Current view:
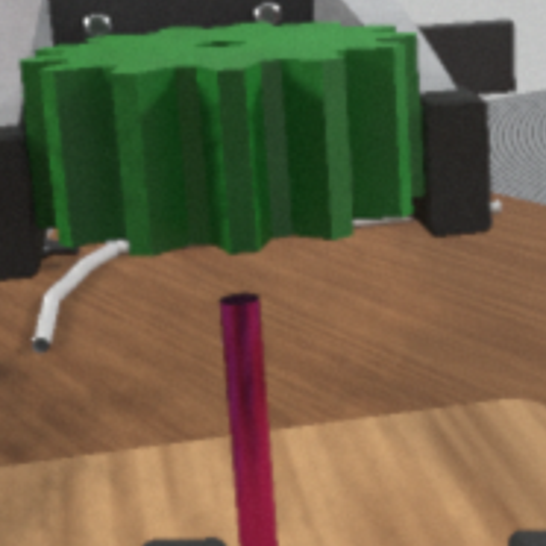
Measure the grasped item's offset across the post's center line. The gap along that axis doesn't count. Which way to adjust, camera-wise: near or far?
Near.
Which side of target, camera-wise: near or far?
Far.
